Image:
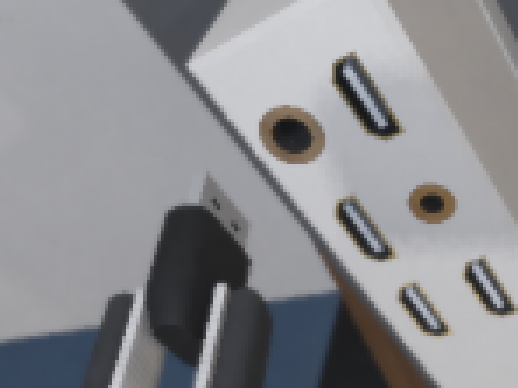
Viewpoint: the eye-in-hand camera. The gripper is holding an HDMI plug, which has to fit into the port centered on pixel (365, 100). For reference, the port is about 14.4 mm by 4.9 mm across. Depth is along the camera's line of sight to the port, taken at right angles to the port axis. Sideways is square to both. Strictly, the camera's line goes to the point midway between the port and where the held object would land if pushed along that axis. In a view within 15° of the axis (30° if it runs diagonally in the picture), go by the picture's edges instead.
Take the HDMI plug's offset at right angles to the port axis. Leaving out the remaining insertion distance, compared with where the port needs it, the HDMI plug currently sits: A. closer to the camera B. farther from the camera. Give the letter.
B
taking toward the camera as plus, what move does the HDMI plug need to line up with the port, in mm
+29.8 mm
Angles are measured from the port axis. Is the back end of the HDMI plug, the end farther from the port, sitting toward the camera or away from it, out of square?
Away from it
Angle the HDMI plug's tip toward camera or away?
away
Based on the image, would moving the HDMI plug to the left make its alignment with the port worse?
Yes
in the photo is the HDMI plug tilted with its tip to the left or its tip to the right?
left
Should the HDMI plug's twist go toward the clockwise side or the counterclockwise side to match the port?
counterclockwise
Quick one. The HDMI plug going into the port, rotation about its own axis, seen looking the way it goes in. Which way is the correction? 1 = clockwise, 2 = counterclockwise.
2
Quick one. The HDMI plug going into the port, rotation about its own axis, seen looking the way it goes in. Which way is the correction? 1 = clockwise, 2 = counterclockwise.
2
